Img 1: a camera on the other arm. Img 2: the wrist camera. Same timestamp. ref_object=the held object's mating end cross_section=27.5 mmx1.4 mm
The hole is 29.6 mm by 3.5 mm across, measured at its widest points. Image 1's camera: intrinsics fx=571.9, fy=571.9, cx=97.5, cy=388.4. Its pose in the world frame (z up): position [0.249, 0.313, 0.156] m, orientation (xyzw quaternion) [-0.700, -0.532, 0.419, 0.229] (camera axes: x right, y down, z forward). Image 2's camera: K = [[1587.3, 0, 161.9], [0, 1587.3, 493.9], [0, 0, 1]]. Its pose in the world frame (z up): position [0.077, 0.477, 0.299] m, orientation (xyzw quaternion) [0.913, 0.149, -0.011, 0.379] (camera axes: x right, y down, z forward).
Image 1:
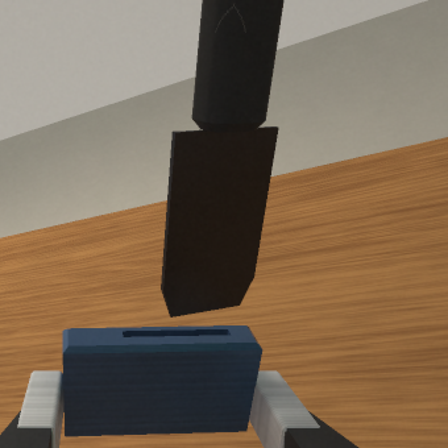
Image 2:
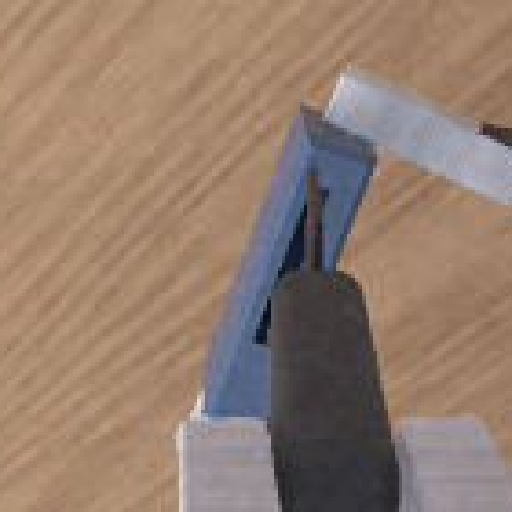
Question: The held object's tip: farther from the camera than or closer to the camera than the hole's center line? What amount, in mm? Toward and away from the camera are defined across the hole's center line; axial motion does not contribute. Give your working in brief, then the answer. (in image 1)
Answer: Image 1: tip at (205, 310), hole at (176, 333)
Image 2: tip at (308, 238), hole at (290, 267)
Let g be the gap along the axis, d the offset away from image 1's camera, and s the offset to the right in image 1
s ≈ 7.1 mm
In image 1 it looks 6.5 mm out along the axis: 0.89 g + 0.46 d - 0.01 s = 6.5
In image 2 it looks -4.2 mm out along the axis: 0.28 g - 0.65 d - 0.71 s = -4.2
Solving: g = 6.6 mm, d = 1.5 mm
=> 1.5 mm farther

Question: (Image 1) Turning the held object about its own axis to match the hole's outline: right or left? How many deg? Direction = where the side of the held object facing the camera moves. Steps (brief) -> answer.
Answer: Across its tip, its midline runs from (171, 316) to (238, 305)
Matched to the hole, that would run from (166, 311) to (243, 310)
So it's rolled about 19° right
=> 19° left

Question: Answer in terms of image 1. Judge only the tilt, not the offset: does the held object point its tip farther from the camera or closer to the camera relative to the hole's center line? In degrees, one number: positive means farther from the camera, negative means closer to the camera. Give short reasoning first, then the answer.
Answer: If it were straight, the held object would be seen about 65° from end-on
It's seen about 66° from end-on
Its rear end leans 66 - 65 = 1° farther from the camera, so its tip points closer to the camera
=> -1

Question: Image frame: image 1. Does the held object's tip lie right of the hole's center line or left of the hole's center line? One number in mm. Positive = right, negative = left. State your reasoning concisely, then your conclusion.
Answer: Tip at (205, 310), hole at (176, 333)
Gap along the axis ≈ 6.6 mm
Pushed straight in, it lands at (202, 332)
Its miss has a component of 26.1 px right
Scale that way ≈ 3.68 px/mm
Offset = 26.1 / 3.68 = 7.1 mm
=> 7.1
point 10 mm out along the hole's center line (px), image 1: (179, 299)
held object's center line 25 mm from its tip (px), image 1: (216, 217)
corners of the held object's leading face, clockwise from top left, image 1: (170, 316), (237, 304), (239, 305), (171, 317)
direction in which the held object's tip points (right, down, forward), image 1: [-0.01, 0.85, 0.53]
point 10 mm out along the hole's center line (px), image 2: (293, 284)
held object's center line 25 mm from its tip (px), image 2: (312, 279)
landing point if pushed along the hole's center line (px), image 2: (306, 228)

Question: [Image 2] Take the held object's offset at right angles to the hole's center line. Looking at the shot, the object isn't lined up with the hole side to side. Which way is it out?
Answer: Right

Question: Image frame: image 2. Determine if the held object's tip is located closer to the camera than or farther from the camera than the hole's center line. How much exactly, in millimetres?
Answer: 6.2 mm closer

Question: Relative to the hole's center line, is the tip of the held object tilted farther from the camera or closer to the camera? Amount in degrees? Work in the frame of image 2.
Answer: 1° farther

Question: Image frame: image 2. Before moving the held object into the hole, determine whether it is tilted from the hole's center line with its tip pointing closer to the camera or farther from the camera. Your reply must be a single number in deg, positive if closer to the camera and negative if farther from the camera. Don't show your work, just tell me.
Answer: -1
